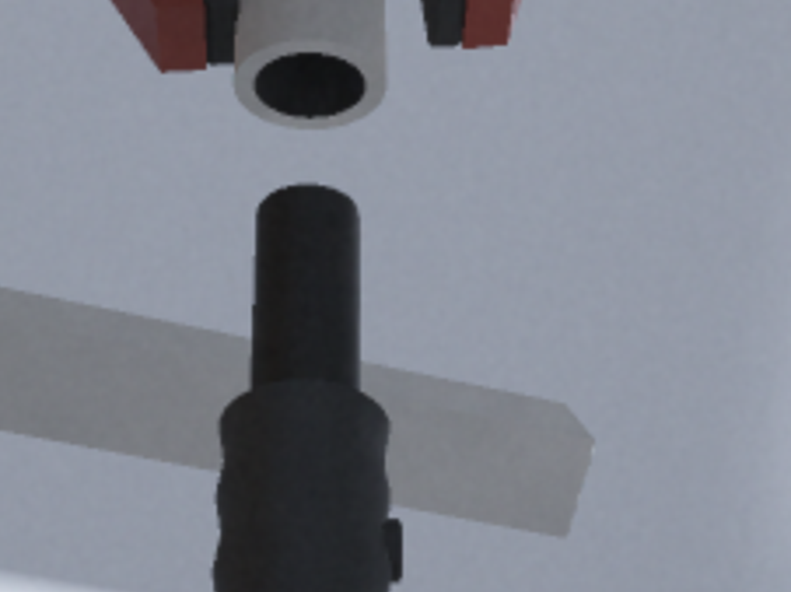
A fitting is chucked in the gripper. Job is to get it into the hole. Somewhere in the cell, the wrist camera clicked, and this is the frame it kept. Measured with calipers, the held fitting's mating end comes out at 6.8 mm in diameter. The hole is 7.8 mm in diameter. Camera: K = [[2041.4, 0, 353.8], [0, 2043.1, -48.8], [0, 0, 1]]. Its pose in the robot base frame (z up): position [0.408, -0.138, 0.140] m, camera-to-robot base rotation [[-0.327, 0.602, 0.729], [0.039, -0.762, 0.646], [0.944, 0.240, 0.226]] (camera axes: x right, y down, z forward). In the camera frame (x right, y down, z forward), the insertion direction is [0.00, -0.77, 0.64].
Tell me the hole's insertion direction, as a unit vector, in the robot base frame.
[0.00, 1.00, -0.04]

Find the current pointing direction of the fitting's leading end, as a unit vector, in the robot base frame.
[0.00, 1.00, -0.04]

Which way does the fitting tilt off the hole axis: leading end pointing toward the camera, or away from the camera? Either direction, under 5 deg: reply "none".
none

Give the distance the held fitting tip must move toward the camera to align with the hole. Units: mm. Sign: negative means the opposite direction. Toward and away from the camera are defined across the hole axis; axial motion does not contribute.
0.0
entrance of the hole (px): [309, 86]
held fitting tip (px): [307, 210]
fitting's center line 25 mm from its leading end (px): [302, 578]
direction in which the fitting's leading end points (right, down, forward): [0.00, -0.77, 0.64]
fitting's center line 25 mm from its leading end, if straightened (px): [302, 578]
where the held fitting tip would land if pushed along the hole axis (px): [309, 86]
